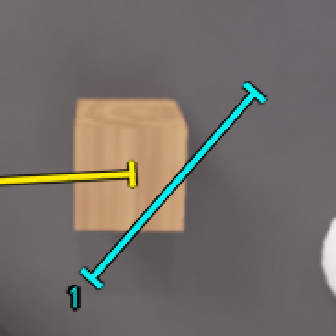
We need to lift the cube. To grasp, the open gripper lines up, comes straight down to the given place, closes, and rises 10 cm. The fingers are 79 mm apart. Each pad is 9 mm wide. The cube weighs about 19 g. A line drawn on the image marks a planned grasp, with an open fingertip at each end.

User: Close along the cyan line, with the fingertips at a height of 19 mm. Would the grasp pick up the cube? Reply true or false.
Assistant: false
